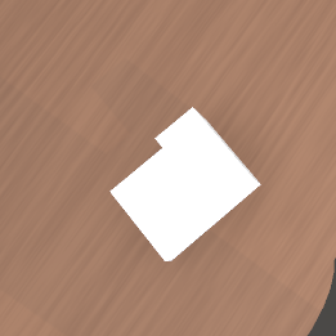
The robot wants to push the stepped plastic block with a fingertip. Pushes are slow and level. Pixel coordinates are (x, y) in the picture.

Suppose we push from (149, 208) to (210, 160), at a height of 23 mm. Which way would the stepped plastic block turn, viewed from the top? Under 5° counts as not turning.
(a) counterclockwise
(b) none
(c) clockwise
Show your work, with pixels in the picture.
In the picture, it goes mostly right.
The center of mass is at (194, 177).
The push's line passes through the center of mass.
Pushing right, through the center of mass, slides it with almost no turn.
Answer: b
